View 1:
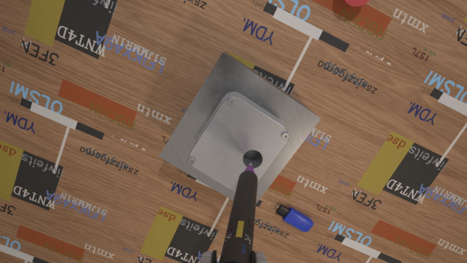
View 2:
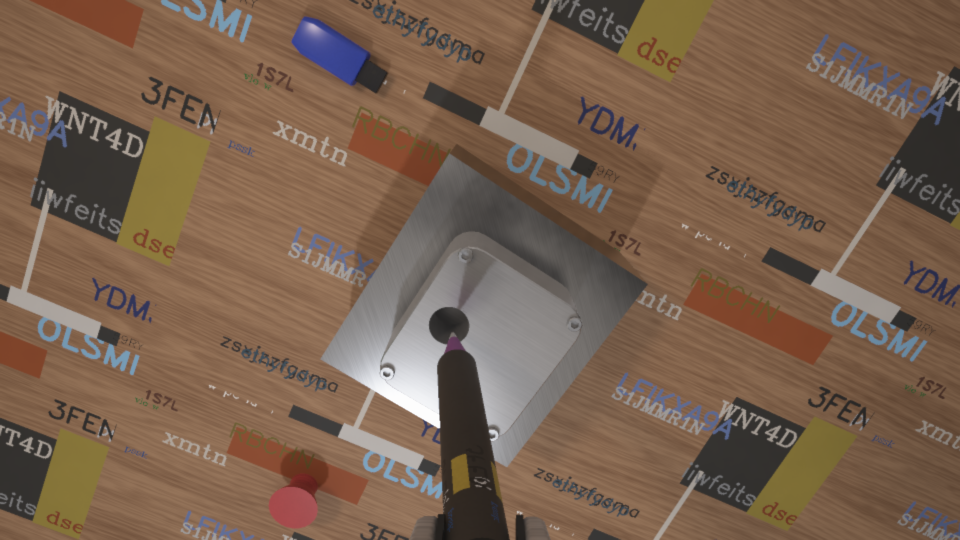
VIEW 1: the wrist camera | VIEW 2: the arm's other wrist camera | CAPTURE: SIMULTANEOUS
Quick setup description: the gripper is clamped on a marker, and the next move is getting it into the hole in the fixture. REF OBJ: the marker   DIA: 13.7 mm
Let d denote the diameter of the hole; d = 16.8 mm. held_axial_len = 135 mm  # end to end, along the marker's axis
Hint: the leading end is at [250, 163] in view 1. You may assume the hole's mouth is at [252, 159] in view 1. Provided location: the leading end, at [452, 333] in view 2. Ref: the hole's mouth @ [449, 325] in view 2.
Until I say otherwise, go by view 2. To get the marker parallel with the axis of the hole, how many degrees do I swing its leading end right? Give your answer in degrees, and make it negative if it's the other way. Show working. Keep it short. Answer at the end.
Leading end at [452, 333]
50 mm back along its center line: [459, 394]
If it were straight, that would be at [443, 394]
The difference has a component of 16.2 px right
At about 3.17 px/mm, that's 16.2 / 3.17 = 5.1 mm
Its tail end leans asin(5.1 / 50) = 6° that way, so its leading end points left
Answer: 6
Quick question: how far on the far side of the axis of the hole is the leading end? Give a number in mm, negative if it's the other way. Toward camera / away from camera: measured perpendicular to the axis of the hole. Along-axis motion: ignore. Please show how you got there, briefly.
View 2: leading end at [452, 333], hole at [449, 325]
View 1: leading end at [250, 163], hole at [252, 159]
Let g be the gap along the axis, d the offset away from view 2's camera, and s the offset to the right in view 2
s ≈ 2.0 mm
In view 2 it looks 2.8 mm out along the axis: 0.37 g + 0.93 d - 0.01 s = 2.8
In view 1 it looks 3.2 mm out along the axis: 0.37 g - 0.88 d - 0.29 s = 3.2
Solving: g = 9.0 mm, d = -0.5 mm
Answer: -0.5
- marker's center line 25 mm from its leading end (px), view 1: [248, 176]
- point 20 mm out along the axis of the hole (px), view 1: [254, 168]
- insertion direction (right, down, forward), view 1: [0.01, -0.28, 0.96]
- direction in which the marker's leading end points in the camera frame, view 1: [0.12, -0.27, 0.96]
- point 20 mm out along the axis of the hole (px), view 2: [445, 345]
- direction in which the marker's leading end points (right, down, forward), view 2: [-0.09, -0.28, 0.96]
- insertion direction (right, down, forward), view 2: [0.01, -0.28, 0.96]
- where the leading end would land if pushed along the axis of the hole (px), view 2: [454, 325]
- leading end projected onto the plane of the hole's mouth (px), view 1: [250, 159]
